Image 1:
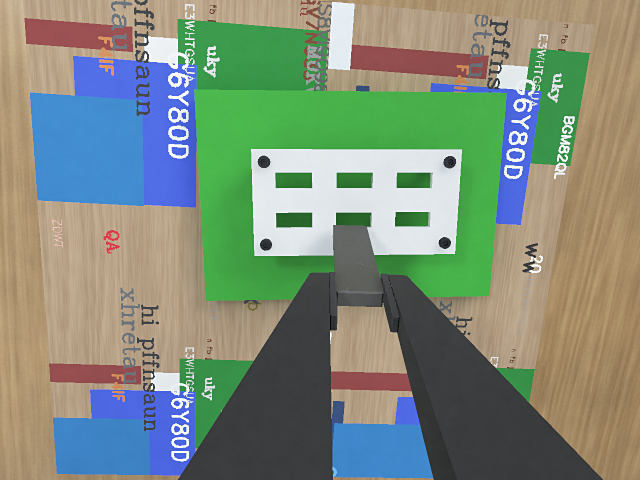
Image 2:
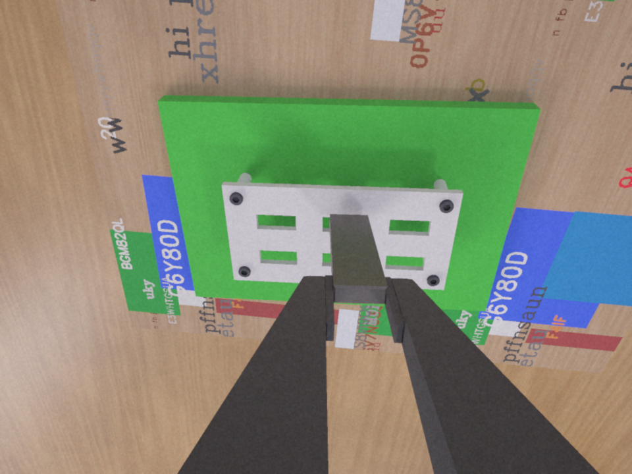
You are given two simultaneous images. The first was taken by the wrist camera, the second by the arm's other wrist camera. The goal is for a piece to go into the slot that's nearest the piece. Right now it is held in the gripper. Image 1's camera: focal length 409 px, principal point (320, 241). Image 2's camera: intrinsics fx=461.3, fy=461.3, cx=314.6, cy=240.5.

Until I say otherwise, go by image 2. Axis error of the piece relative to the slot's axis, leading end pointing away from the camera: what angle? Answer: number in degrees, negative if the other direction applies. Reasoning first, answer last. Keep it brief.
Leading end at (348, 220)
50 mm back along its center line: (357, 278)
If it were straight, that would be at (345, 305)
The difference has a component of 25.3 px closer to the camera
At about 2.53 px/mm, that's 25.3 / 2.53 = 10.0 mm
Its rear end leans asin(10.0 / 50) = 12° that way, so its leading end points farther from the camera
Answer: 12
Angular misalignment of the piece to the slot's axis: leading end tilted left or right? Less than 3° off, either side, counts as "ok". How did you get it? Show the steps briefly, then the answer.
Leading end at (348, 220)
50 mm back along its center line: (357, 278)
If it were straight, that would be at (345, 305)
The difference has a component of 10.7 px right
At about 3.32 px/mm, that's 10.7 / 3.32 = 3.2 mm
Its rear end leans asin(3.2 / 50) = 4° that way, so its leading end points left
Answer: left
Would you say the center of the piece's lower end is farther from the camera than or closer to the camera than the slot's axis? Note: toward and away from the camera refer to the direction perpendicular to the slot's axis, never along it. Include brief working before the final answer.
Leading end at (348, 220), slot at (342, 225)
Gap along the axis ≈ 3.4 mm
Pushed straight in, it lands at (348, 216)
Its miss has a component of 9.2 px closer to the camera
Scale that way ≈ 2.1 px/mm
Offset = 9.2 / 2.1 = 4.4 mm
Answer: closer
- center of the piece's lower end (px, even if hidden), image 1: (349, 230)
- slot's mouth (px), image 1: (353, 220)
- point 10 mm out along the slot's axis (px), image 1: (357, 223)
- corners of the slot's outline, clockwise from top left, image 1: (336, 212), (371, 212), (371, 227), (335, 227)
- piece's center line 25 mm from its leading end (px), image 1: (352, 253)
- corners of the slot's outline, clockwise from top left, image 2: (322, 216), (362, 218), (361, 233), (322, 231)
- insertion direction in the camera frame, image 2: [0.08, -0.56, 0.82]
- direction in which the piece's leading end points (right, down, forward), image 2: [0.01, -0.39, 0.92]
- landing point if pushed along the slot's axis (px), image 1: (348, 229)
